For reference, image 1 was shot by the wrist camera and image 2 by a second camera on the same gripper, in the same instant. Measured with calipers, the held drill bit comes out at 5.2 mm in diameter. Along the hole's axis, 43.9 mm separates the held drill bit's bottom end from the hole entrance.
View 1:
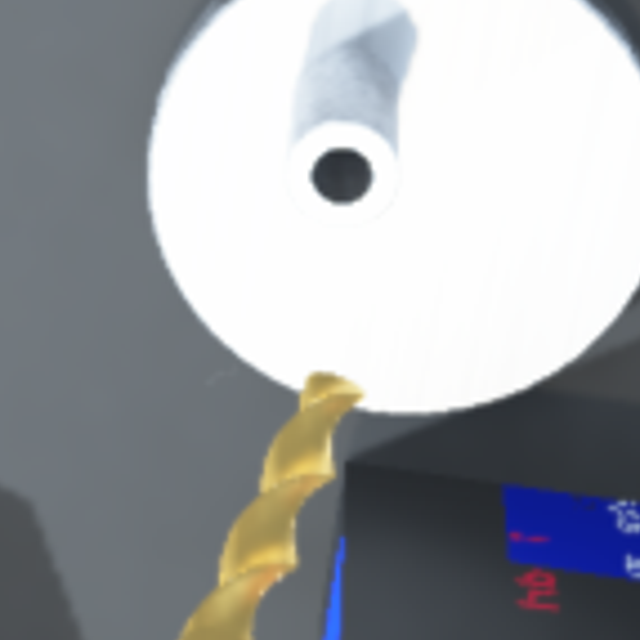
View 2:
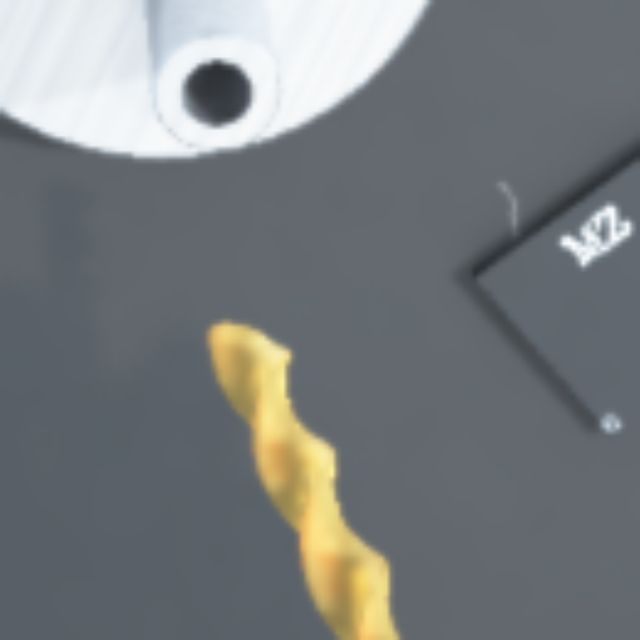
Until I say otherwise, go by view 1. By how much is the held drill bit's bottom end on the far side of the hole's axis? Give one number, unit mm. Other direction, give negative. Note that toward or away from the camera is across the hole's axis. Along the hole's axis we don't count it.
-0.4

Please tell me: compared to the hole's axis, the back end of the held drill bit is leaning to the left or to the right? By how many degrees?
Left, 10.5 degrees

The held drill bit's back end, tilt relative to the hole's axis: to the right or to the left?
Left
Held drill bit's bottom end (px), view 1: [336, 386]
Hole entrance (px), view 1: [342, 176]
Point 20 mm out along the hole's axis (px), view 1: [338, 264]
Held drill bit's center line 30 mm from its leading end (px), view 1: [249, 581]
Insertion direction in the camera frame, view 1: [0.12, -0.36, 0.93]
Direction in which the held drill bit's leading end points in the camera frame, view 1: [0.30, -0.35, 0.89]
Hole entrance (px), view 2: [217, 93]
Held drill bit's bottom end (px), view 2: [241, 341]
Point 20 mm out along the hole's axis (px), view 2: [229, 193]
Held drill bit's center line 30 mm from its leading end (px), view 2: [351, 583]
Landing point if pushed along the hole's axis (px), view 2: [213, 97]
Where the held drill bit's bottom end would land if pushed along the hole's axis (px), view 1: [344, 172]

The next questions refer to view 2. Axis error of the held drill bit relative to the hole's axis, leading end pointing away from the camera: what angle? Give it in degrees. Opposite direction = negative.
-3.9

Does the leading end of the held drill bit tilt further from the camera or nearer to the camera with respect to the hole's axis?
Nearer
